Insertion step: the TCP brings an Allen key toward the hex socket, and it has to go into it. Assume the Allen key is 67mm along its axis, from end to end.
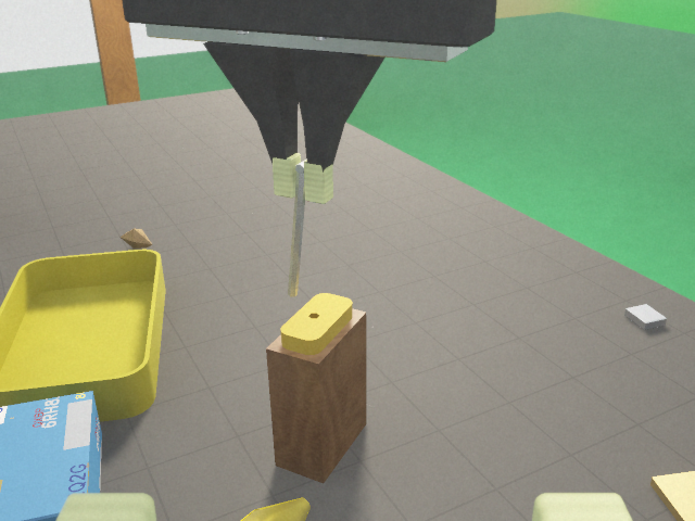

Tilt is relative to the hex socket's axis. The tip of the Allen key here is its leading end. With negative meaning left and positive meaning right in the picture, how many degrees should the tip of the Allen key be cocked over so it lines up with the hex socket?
6°
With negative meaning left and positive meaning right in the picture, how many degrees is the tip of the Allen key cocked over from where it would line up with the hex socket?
-6°
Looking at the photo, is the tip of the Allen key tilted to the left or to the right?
To the left.
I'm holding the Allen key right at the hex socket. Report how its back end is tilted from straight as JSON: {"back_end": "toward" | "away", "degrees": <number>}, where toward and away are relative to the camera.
{"back_end": "toward", "degrees": 4}
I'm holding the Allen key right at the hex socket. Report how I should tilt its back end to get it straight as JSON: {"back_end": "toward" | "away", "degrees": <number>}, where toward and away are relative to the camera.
{"back_end": "away", "degrees": 4}
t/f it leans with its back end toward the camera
true
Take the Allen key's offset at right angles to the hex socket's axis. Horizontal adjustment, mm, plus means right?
10 mm
